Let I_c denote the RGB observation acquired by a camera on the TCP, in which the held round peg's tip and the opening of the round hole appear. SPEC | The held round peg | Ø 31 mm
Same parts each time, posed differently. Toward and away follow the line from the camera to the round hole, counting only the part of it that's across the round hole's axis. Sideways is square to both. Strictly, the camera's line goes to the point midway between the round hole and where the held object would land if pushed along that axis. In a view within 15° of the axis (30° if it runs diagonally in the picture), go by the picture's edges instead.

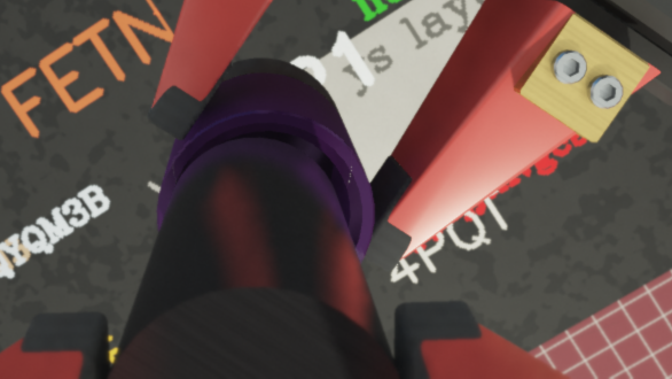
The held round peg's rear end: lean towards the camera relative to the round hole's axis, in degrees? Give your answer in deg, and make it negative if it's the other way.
+4
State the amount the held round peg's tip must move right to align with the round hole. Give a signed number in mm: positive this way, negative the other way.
+2.2
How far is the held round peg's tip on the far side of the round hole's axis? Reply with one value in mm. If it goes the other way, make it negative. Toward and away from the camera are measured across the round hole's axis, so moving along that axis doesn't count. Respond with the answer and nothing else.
-0.6
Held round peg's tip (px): (254, 223)
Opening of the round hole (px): (265, 217)
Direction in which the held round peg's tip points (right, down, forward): [0.00, -0.12, 0.99]
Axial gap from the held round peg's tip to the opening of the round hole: 4.5 mm

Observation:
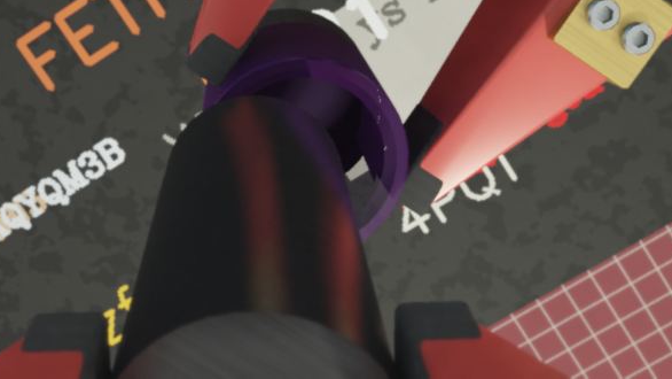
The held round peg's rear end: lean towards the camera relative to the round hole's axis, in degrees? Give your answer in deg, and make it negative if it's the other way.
-1
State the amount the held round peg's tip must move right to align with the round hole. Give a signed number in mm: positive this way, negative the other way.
+9.1
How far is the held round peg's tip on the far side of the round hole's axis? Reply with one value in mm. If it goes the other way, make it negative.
-1.3
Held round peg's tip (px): (254, 180)
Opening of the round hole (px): (302, 161)
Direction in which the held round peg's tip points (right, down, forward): [0.00, -0.25, 0.97]
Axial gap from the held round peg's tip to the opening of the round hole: 9.8 mm

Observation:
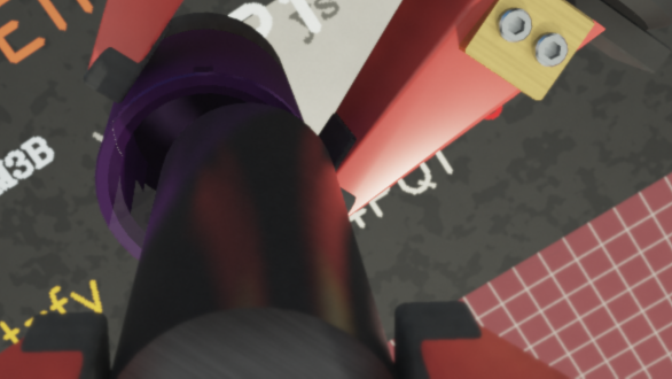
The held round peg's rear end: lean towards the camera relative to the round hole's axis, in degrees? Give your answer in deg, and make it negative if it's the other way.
+2
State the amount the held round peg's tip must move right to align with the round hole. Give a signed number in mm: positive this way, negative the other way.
-7.0
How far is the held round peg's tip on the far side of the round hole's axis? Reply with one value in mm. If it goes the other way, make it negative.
+1.0
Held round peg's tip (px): (248, 187)
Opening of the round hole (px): (207, 180)
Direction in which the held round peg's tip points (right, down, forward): [-0.02, -0.23, 0.97]
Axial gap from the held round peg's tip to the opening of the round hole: 2.7 mm

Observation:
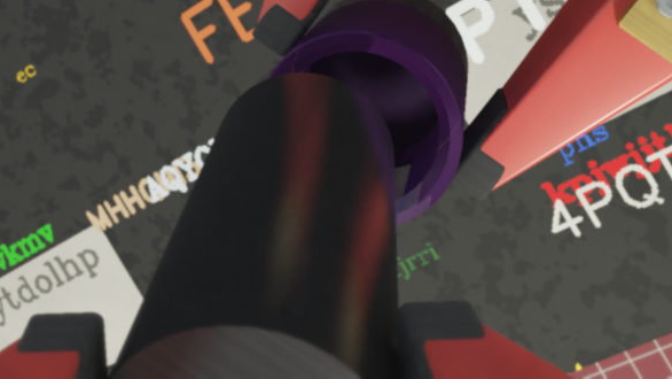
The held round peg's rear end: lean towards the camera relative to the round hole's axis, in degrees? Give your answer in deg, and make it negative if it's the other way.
-2
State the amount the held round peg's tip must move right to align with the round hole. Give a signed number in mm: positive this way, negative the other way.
+6.3
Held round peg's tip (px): (303, 157)
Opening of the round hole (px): (355, 133)
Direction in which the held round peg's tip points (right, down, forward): [0.13, -0.32, 0.94]
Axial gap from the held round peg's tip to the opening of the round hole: 17.3 mm

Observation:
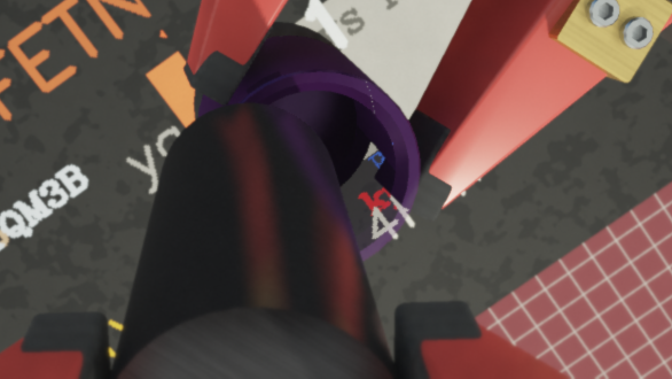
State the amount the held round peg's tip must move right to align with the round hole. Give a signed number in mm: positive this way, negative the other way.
+12.0
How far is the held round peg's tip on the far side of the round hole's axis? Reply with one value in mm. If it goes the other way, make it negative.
-5.3
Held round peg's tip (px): (248, 187)
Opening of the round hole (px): (315, 175)
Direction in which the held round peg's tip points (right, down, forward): [-0.02, -0.23, 0.97]
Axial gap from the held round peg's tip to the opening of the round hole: 5.8 mm

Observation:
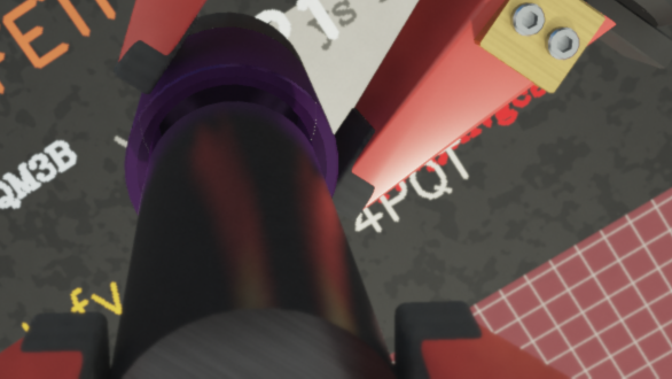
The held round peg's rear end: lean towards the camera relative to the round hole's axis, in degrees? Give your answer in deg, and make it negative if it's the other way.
0
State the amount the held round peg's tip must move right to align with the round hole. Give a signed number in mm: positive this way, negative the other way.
0.0
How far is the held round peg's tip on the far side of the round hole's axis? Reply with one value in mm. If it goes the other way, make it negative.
-0.1
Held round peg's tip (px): (233, 186)
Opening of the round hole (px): (232, 168)
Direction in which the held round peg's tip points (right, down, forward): [-0.06, -0.23, 0.97]
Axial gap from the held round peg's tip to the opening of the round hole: 9.1 mm

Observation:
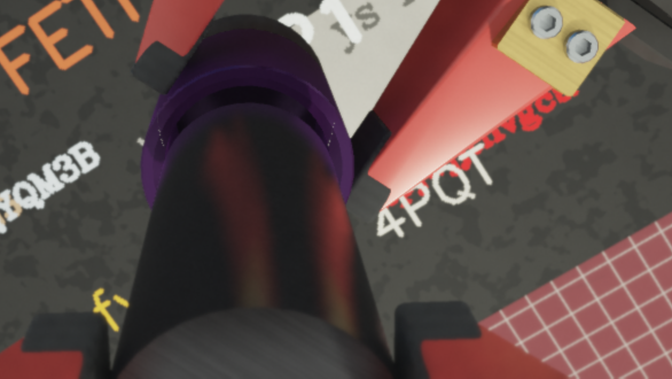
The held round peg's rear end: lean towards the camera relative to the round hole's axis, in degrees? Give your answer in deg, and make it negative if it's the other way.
0
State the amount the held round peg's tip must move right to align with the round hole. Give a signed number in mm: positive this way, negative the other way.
0.0
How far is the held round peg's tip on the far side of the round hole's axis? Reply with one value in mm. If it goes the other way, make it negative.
0.0
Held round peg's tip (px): (248, 187)
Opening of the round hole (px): (247, 169)
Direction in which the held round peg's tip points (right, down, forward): [-0.02, -0.23, 0.97]
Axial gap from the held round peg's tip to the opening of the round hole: 9.3 mm

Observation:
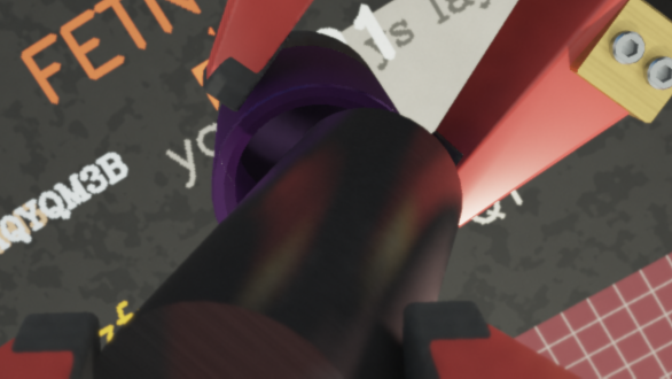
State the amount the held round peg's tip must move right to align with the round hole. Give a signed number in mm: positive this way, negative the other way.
-8.5
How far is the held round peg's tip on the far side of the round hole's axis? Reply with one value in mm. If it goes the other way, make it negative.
0.0
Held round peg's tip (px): (371, 194)
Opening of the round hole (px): (319, 189)
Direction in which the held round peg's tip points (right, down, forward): [0.32, -0.22, 0.92]
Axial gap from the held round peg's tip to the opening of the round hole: 9.9 mm
